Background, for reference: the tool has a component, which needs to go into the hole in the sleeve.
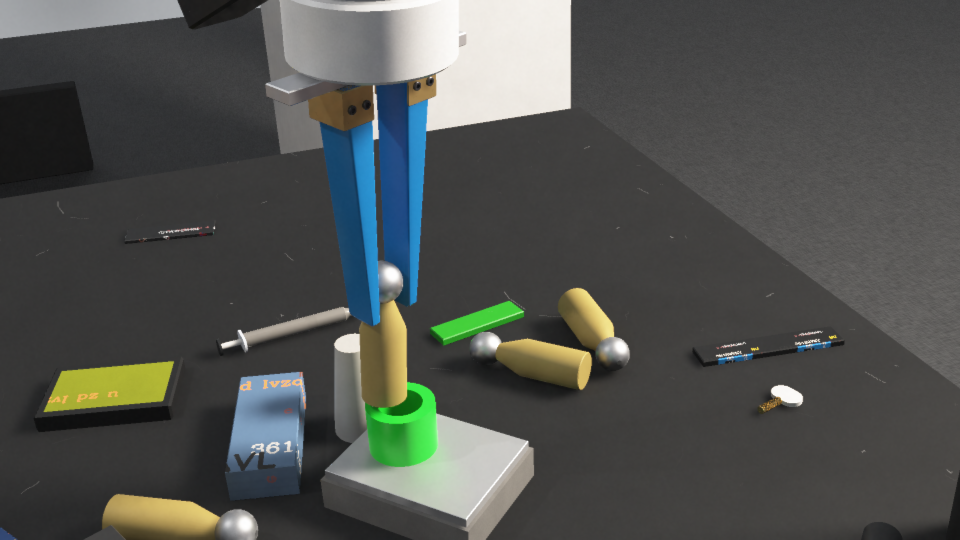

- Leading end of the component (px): (384, 395)
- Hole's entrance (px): (399, 402)
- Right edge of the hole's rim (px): (422, 400)
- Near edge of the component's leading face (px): (385, 407)
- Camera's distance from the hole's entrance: 53.1 cm
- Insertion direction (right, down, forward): [0.04, 0.88, 0.47]
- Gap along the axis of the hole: 3.5 mm
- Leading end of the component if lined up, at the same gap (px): (399, 396)
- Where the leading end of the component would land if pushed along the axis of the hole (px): (384, 401)
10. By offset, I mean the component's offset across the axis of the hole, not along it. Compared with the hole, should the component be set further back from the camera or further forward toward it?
Further forward
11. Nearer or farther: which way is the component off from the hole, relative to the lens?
Farther
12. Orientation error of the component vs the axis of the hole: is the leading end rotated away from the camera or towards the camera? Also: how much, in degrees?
Towards, 1 deg
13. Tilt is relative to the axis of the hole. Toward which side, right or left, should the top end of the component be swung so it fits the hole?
left
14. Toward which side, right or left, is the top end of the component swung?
right
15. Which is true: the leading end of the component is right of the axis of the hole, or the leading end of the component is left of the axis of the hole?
Left
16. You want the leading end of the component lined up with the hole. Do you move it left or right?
Right
